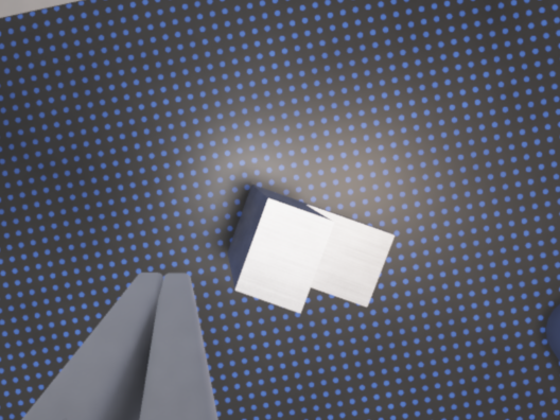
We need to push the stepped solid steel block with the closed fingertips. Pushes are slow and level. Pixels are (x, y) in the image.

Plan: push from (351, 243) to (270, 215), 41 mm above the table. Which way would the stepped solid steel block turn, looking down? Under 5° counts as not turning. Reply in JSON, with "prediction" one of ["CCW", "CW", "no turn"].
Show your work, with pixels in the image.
In the image, it goes mostly left.
The center of mass is at (287, 243). Projected to the push's height, it's at (293, 249).
The push's line passes above the center of mass.
Pushing left, above the center of mass, turns it counterclockwise.
Answer: {"prediction": "CCW"}
